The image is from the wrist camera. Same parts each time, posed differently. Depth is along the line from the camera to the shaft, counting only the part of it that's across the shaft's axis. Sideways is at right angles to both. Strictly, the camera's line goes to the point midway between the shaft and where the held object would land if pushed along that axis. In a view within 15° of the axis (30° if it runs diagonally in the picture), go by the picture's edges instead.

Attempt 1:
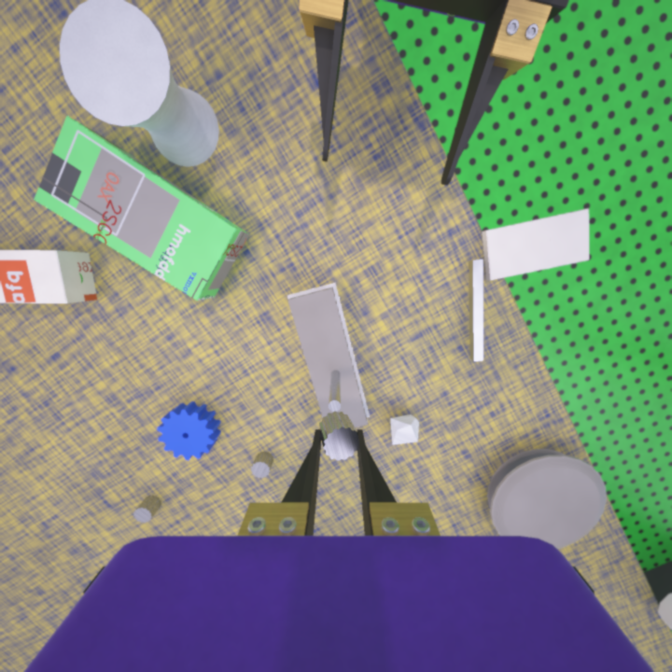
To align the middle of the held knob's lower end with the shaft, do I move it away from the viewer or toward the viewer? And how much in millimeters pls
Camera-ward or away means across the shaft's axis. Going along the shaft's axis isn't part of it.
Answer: Away, 2.1 mm

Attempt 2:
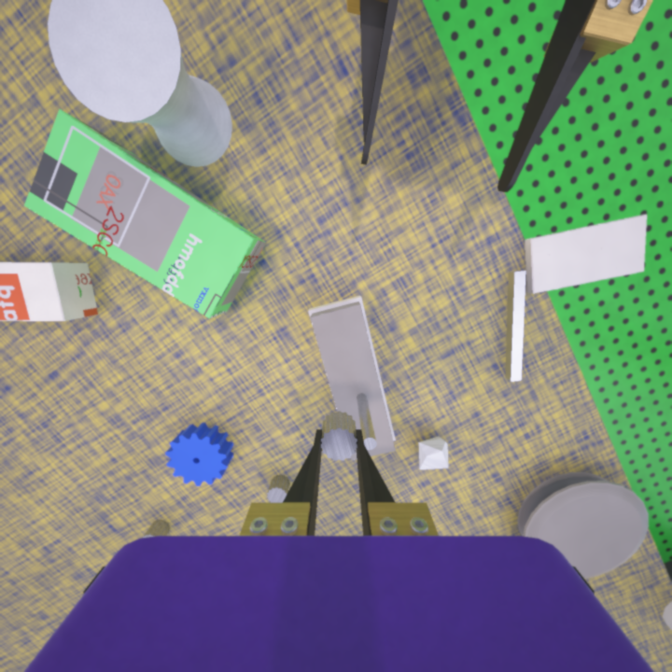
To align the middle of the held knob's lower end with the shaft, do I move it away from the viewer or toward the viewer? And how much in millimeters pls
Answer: Away, 13.7 mm

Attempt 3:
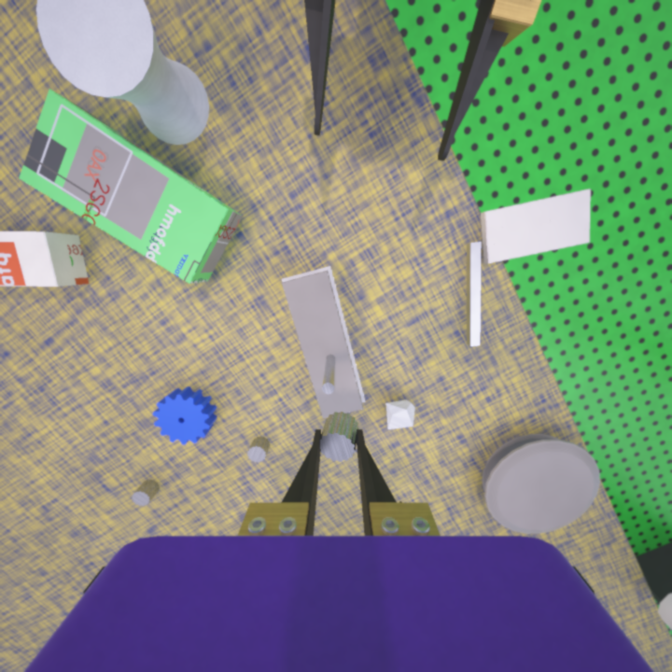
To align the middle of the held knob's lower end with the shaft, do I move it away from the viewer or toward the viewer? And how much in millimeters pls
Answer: Toward, 6.4 mm

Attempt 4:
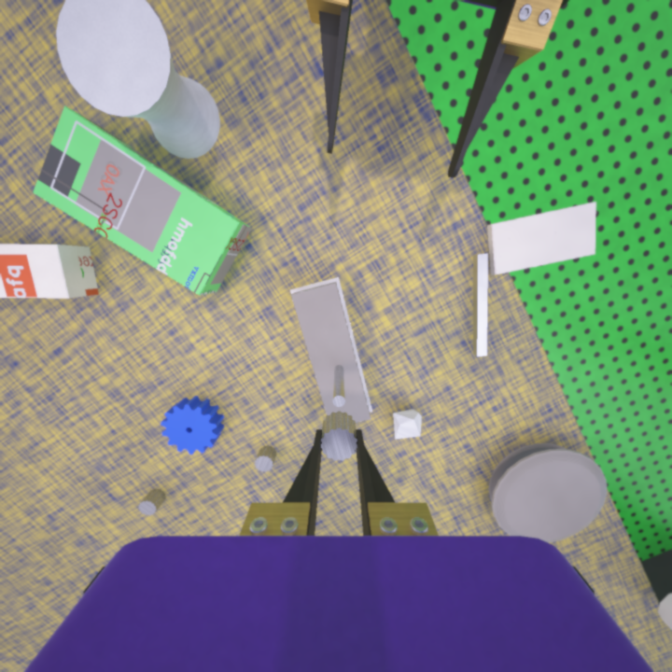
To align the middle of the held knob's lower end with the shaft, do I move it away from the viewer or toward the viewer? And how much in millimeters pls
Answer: 0.0 mm

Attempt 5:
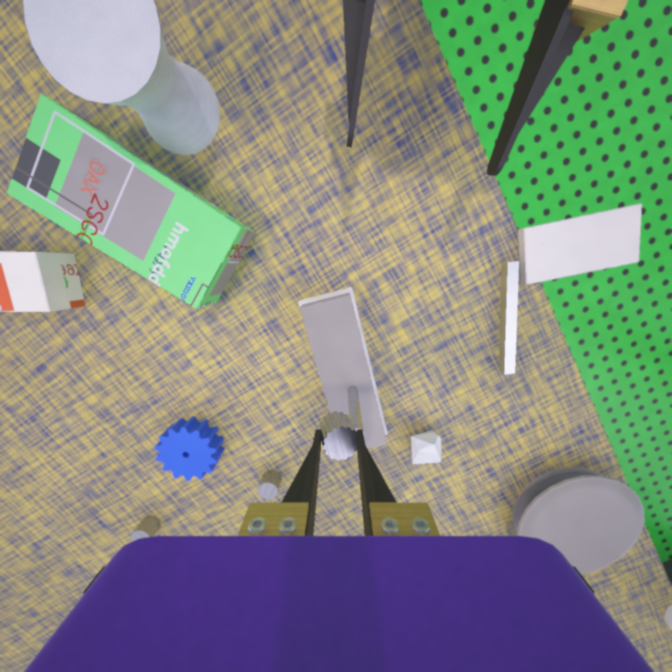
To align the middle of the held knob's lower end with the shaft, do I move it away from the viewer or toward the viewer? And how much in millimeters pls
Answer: Away, 6.2 mm

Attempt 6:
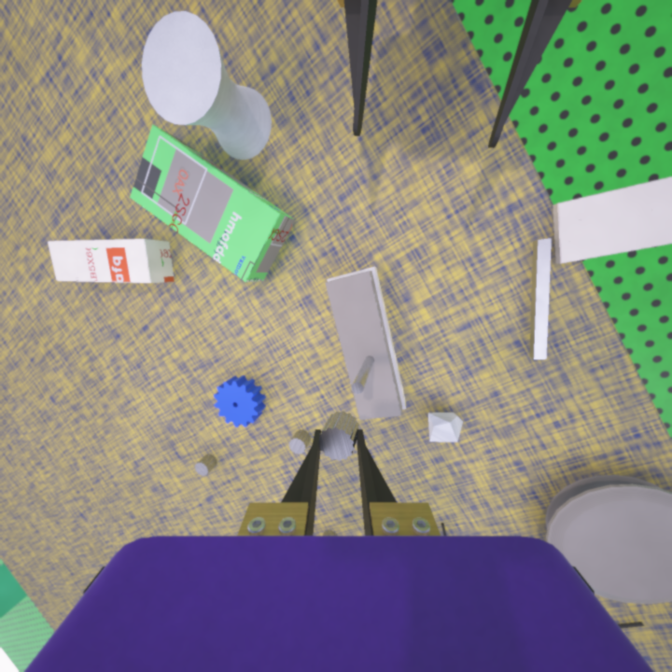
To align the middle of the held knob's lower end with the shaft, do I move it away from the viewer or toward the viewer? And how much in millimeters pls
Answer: Toward, 8.8 mm
